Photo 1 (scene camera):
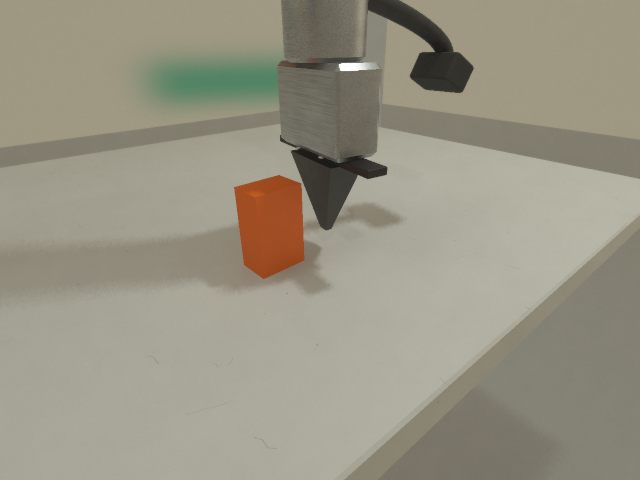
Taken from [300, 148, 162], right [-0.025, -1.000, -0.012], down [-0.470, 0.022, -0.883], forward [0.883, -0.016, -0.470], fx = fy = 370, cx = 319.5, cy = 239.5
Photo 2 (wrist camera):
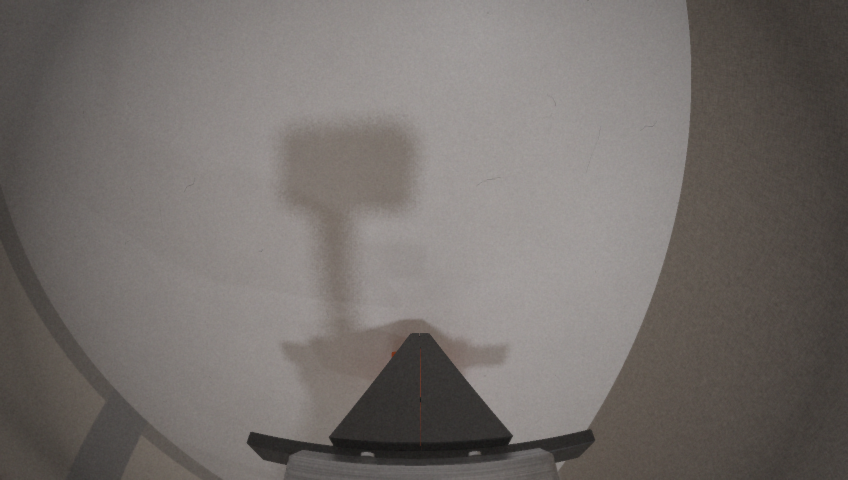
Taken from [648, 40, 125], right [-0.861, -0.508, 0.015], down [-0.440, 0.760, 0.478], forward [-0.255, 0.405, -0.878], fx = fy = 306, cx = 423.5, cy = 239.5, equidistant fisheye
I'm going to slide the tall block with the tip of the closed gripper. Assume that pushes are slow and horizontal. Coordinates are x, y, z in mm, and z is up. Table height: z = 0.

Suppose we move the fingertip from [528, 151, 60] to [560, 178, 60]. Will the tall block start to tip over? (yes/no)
yes
